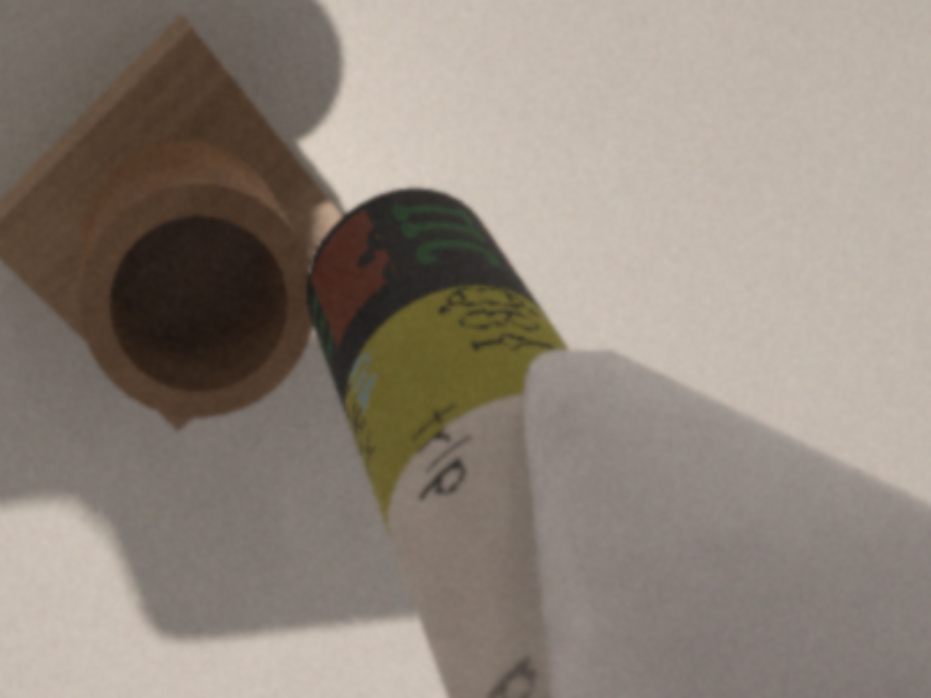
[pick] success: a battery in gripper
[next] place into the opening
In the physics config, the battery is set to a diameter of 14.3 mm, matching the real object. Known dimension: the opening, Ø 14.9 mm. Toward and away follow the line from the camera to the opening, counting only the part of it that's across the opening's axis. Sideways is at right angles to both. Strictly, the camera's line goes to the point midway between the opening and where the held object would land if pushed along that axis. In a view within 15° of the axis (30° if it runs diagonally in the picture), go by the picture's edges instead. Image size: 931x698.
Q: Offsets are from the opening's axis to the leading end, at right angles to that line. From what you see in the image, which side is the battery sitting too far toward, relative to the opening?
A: The right
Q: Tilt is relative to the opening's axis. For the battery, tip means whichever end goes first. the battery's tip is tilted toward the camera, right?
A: yes
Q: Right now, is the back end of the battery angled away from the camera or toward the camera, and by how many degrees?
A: Away from the camera, 9 degrees
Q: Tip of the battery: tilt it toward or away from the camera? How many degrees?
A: Away, 9°
